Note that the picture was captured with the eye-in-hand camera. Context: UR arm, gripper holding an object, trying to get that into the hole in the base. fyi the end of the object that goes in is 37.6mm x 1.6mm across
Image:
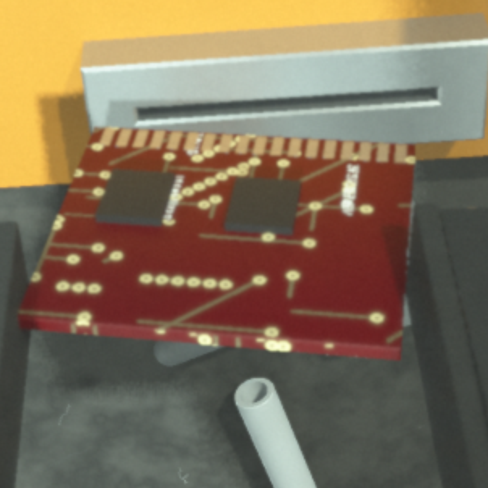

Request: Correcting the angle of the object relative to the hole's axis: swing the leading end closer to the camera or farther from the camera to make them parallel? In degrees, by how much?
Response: Closer, 1.4°
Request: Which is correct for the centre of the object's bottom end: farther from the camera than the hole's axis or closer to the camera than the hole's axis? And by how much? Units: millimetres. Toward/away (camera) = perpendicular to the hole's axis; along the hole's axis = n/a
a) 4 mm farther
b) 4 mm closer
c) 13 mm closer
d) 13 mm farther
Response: b
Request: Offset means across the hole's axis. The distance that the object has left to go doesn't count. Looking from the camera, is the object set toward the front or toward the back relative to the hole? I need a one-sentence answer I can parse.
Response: It is set toward the front.
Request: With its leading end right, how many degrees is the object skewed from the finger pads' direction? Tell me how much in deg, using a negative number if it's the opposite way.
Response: 10.4
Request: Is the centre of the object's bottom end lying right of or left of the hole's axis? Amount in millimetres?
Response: Left, 5 mm
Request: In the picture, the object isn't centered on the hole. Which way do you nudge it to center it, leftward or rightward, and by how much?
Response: Rightward, 5 mm
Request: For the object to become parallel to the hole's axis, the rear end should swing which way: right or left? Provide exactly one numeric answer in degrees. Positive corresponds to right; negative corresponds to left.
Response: 10.2
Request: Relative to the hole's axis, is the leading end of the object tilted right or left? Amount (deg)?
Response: Right, 10.2°
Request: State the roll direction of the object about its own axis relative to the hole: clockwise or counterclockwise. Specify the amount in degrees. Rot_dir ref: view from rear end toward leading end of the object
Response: Clockwise, 1.6°
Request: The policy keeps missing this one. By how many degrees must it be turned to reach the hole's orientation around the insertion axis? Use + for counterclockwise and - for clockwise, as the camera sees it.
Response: 1.6°
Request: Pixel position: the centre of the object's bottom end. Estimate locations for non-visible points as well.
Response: (252, 140)
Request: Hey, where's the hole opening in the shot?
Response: (286, 106)
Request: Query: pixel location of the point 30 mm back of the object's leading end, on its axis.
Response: (211, 307)
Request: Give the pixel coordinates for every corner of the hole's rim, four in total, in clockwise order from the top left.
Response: (136, 109), (438, 88), (438, 102), (137, 123)
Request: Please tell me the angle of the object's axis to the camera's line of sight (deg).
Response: 34.5°
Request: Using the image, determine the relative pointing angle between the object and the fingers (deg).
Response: 11.3°
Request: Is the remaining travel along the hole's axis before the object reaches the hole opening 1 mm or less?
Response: No
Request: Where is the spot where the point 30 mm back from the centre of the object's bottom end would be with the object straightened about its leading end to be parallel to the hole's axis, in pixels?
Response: (266, 310)
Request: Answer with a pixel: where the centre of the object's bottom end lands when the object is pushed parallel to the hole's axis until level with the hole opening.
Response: (247, 81)
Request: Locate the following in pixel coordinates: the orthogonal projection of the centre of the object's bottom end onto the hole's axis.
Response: (294, 165)
